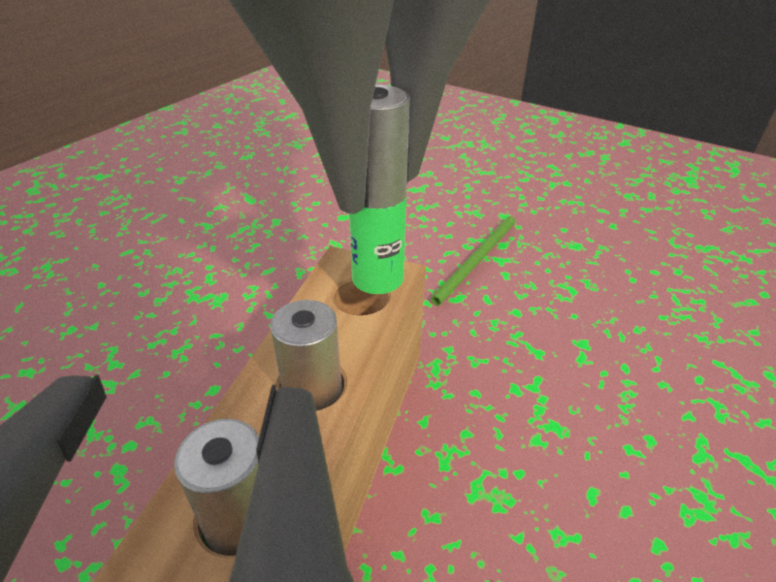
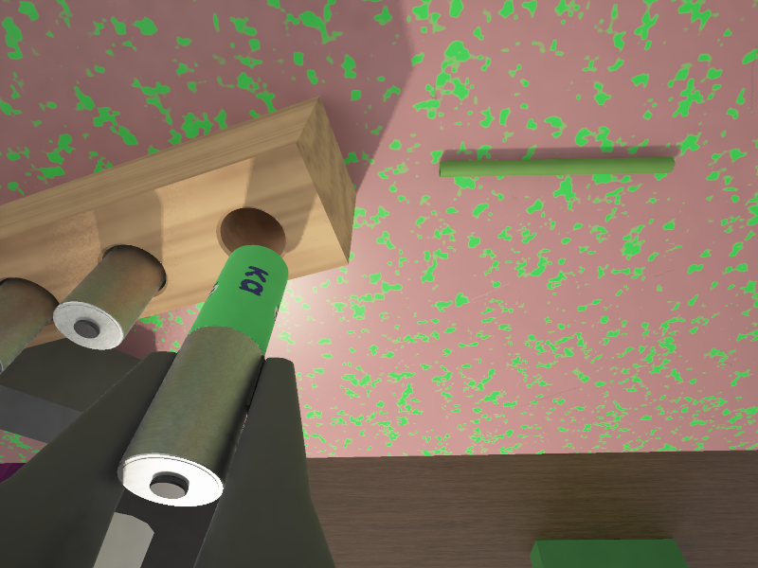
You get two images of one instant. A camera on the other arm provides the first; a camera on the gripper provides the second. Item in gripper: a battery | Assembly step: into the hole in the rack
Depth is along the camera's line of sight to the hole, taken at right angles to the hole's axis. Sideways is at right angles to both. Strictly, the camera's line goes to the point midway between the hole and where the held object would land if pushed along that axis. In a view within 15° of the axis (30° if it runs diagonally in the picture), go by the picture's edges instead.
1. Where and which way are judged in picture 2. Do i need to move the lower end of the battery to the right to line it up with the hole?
no
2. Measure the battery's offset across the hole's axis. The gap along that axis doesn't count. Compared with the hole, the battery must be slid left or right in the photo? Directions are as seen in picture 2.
Left
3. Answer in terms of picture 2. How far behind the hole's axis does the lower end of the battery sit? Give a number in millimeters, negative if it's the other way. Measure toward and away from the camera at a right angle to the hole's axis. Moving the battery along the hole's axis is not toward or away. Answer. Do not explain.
3.6
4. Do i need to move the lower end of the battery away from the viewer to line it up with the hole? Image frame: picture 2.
no
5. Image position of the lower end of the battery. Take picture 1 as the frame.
(377, 278)
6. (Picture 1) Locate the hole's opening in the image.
(361, 295)
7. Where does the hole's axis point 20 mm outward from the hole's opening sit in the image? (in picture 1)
(359, 251)
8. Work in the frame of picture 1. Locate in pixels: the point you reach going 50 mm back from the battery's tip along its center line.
(377, 146)
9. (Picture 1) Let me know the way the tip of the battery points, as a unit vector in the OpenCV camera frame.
[-0.01, 0.76, 0.65]
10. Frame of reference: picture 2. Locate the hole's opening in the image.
(252, 238)
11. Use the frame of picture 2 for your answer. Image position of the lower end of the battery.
(258, 270)
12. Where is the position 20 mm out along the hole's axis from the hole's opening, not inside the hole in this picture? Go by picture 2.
(234, 276)
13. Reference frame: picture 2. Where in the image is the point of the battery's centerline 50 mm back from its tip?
(200, 411)
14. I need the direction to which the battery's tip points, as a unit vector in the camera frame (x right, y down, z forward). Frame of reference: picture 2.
[0.01, -0.61, 0.80]
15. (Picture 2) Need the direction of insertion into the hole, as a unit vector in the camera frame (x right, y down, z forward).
[0.01, -0.61, 0.80]
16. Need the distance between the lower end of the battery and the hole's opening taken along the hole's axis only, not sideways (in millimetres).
8.9 mm
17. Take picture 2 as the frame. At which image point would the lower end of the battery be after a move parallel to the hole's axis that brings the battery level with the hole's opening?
(264, 253)
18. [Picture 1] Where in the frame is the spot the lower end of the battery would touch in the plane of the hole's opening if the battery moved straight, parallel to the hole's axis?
(378, 297)
